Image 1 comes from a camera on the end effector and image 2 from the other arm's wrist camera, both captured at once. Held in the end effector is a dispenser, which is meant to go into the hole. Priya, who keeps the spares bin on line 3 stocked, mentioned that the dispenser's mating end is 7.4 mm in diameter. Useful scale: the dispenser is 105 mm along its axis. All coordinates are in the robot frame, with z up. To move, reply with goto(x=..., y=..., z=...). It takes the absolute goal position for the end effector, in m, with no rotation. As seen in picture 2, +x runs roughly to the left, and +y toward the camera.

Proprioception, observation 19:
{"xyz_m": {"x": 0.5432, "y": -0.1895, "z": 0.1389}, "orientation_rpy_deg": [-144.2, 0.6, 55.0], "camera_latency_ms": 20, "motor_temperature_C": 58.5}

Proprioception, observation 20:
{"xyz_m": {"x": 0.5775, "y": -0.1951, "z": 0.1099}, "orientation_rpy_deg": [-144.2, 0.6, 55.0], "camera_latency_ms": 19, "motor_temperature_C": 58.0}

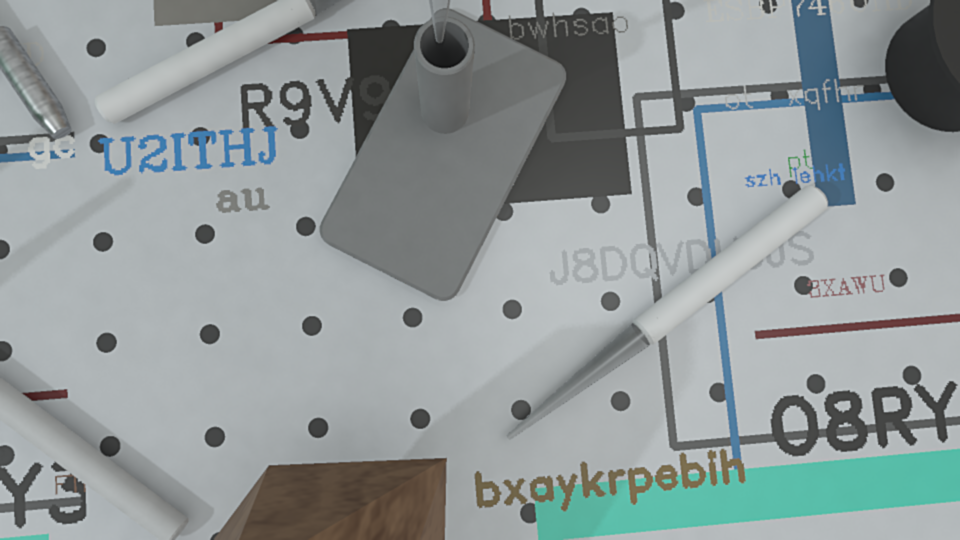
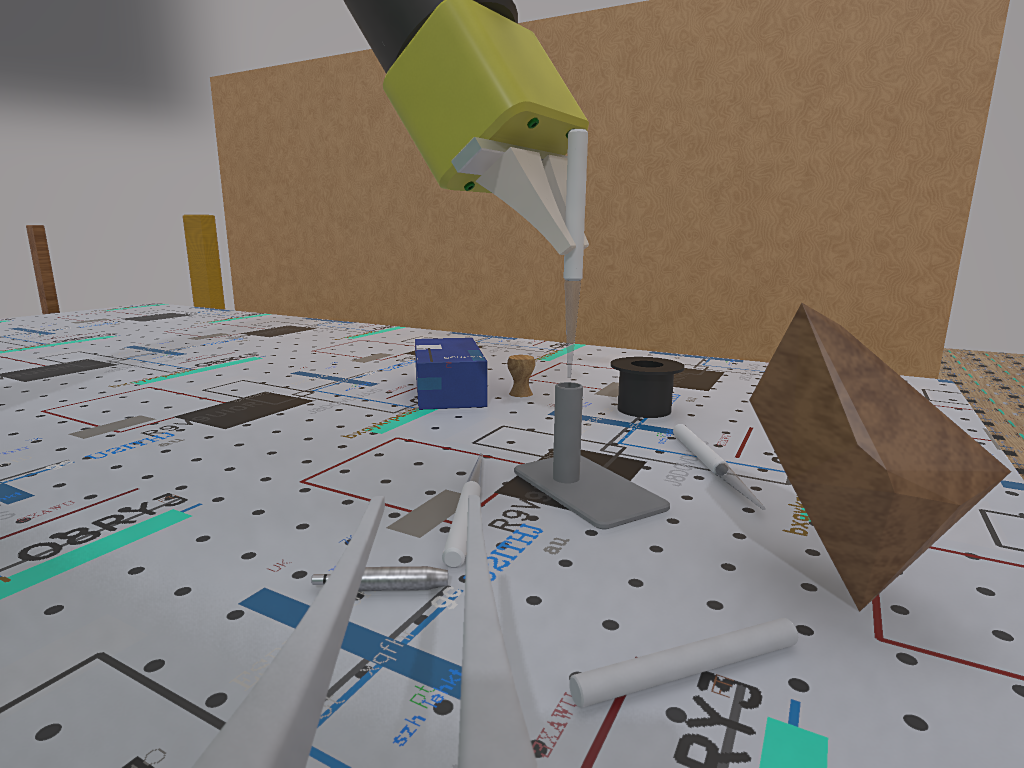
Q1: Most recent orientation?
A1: [-144.2, 0.6, 55.0]
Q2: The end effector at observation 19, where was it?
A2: {"x": 0.5432, "y": -0.1895, "z": 0.1389}
